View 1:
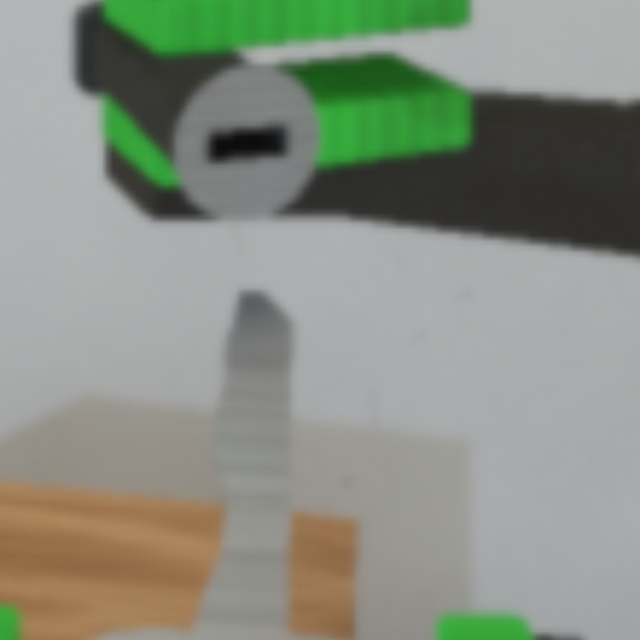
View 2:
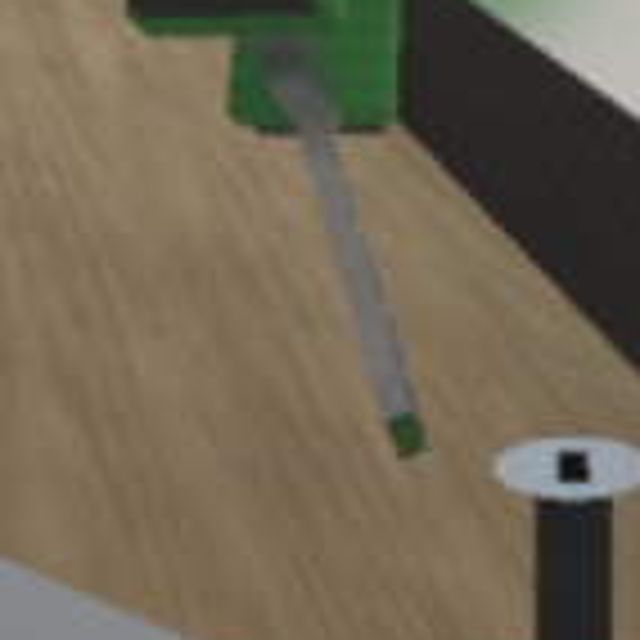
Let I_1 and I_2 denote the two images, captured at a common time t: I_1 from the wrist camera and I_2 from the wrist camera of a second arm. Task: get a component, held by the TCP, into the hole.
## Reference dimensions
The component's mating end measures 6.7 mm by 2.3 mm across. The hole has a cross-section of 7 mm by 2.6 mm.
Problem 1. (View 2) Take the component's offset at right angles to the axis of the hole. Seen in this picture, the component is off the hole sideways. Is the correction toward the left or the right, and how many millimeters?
Toward the right, 12.5 mm
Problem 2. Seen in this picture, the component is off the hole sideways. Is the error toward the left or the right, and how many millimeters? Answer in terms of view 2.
Toward the left, 12.5 mm
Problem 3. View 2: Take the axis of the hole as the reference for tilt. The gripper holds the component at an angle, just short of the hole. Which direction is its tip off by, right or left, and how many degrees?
Right, 19.8 degrees
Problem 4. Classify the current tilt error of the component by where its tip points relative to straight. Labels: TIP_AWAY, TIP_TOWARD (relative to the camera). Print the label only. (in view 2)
TIP_TOWARD
